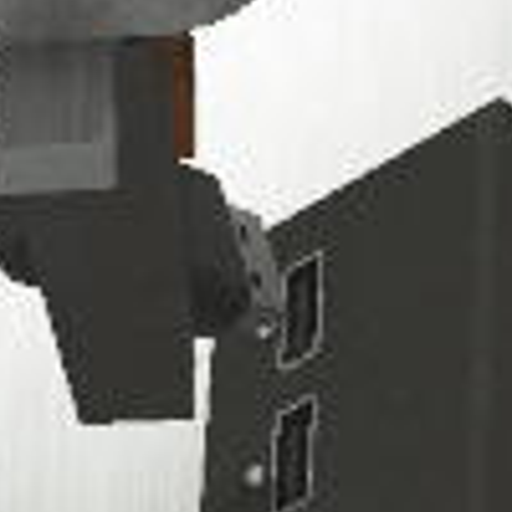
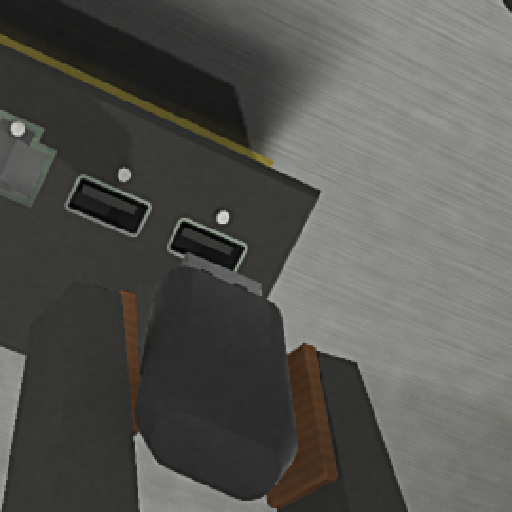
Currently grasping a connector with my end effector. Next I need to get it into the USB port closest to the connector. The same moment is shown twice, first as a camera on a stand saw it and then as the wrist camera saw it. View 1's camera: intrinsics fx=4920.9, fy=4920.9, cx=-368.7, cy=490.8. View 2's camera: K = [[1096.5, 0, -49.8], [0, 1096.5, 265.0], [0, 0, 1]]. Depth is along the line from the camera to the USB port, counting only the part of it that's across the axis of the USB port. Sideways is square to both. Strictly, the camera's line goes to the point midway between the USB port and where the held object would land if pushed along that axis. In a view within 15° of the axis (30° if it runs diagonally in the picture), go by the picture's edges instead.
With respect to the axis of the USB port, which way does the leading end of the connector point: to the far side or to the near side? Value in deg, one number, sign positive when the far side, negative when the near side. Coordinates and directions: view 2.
21.6
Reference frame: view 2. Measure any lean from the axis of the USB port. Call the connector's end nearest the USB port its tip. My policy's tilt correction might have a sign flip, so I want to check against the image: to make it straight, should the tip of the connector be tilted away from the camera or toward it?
The tip should be tilted toward the camera.
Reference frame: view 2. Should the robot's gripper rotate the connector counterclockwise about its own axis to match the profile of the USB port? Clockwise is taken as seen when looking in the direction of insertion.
No
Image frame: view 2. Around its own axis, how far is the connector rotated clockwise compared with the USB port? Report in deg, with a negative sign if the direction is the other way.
-4.5
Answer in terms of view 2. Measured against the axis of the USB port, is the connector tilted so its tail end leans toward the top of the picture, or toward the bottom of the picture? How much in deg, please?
Down, 17.2 deg
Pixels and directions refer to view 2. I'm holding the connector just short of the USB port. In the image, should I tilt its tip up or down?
Down
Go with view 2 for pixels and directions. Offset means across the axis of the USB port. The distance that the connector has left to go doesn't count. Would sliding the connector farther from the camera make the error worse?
No
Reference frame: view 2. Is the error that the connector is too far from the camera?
No
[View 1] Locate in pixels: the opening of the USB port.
(301, 310)
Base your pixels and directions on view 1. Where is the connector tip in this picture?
(258, 273)
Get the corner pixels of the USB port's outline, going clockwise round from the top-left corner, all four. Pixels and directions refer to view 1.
(288, 271), (321, 253), (315, 349), (282, 367)
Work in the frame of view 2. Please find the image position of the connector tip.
(217, 279)
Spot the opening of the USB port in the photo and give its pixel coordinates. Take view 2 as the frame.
(207, 247)
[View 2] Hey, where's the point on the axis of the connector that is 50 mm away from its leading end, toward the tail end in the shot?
(214, 443)
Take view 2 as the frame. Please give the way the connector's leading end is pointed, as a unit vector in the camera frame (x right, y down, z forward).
[0.23, -0.34, 0.91]
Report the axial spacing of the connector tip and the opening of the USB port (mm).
9.3 mm
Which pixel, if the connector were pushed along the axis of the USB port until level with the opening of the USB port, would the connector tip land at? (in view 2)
(189, 262)
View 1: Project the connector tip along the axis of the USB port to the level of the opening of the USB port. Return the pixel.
(322, 311)
